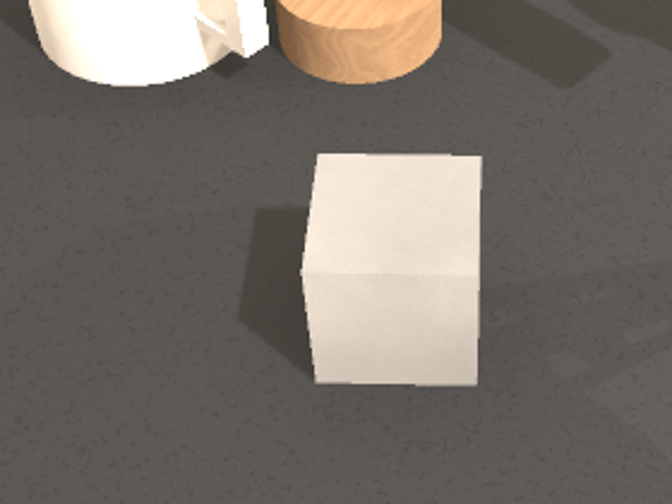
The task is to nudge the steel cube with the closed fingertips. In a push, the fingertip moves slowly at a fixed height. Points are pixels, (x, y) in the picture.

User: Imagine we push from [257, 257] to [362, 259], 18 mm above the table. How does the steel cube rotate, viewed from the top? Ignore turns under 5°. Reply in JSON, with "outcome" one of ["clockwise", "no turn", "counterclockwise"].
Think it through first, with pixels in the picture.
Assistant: In the picture, it goes mostly right.
The center of mass is at [397, 270]. Projected to the push's height, it's at [398, 287].
The push's line passes above the center of mass.
Pushing right, above the center of mass, turns it clockwise.
Answer: {"outcome": "clockwise"}
